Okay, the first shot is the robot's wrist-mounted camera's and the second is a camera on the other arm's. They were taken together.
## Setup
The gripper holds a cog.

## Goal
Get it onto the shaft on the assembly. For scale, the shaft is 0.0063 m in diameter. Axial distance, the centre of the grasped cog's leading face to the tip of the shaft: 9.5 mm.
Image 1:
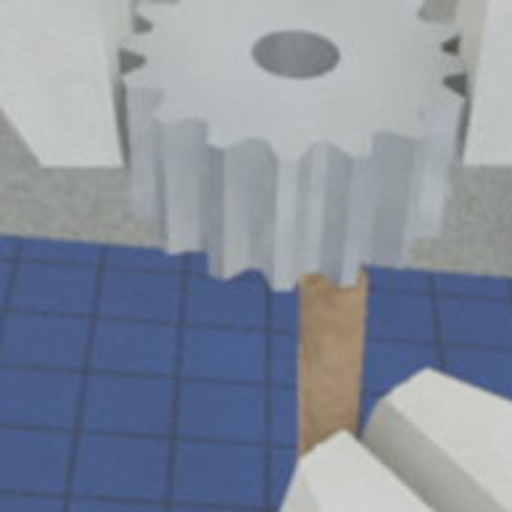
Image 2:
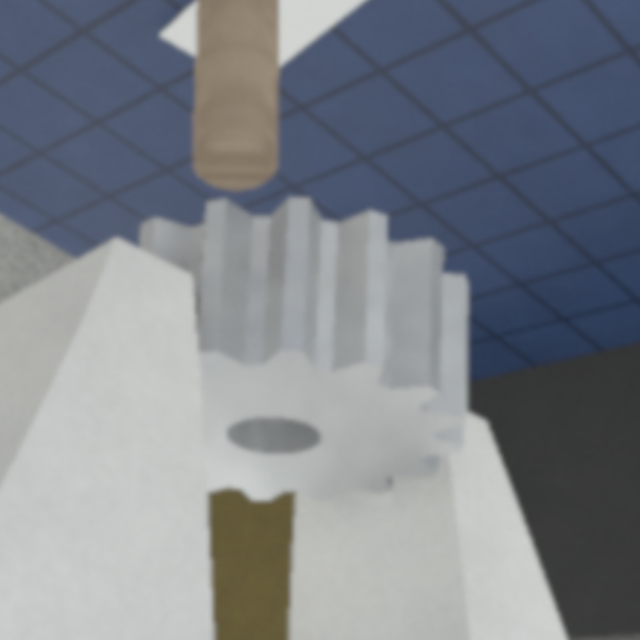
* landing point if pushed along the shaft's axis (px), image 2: (282, 188)

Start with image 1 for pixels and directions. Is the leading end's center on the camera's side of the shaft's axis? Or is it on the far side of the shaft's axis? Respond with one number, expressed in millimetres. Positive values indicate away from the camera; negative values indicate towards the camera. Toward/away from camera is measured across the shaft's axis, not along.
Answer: -1.0

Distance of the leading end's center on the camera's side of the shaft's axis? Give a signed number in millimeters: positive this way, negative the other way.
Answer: +1.0

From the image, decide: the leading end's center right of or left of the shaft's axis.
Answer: left

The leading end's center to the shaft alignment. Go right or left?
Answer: right
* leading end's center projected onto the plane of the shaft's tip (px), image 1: (288, 281)
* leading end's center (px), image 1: (288, 185)
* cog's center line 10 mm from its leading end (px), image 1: (295, 64)
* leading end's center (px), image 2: (280, 302)
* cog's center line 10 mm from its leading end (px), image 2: (274, 426)
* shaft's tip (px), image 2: (234, 170)
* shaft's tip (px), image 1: (333, 274)
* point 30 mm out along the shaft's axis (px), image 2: (227, 557)

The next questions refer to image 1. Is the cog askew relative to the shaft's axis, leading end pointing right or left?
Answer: left

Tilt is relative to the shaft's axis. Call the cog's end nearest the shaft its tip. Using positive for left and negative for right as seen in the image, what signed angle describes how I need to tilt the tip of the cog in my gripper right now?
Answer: -3°
